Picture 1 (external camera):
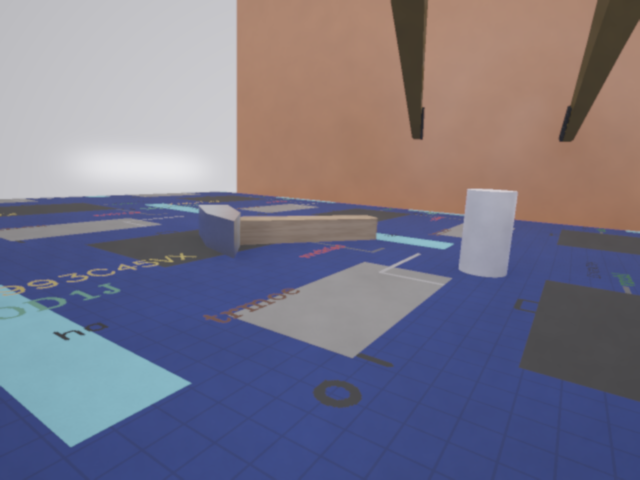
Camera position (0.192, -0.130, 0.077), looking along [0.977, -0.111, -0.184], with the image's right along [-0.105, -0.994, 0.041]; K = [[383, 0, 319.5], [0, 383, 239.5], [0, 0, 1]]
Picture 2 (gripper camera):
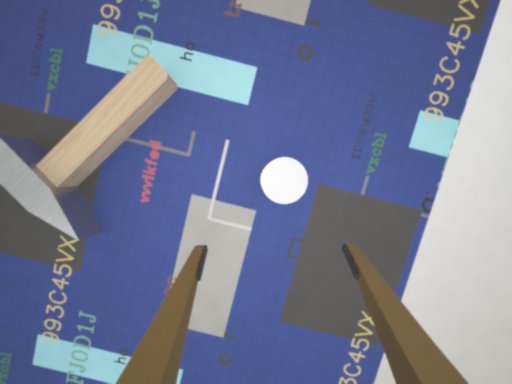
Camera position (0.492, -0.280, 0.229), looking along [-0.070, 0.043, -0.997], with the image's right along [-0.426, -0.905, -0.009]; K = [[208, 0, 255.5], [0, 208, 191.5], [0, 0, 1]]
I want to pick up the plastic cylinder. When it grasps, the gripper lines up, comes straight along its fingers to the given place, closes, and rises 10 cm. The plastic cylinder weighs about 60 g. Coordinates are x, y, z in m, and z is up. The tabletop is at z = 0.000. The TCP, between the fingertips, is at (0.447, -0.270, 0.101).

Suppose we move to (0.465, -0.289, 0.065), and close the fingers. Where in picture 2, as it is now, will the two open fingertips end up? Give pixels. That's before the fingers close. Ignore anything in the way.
(230, 201) and (337, 200)

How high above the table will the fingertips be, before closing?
0.065 m

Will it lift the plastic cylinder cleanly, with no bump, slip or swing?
No.
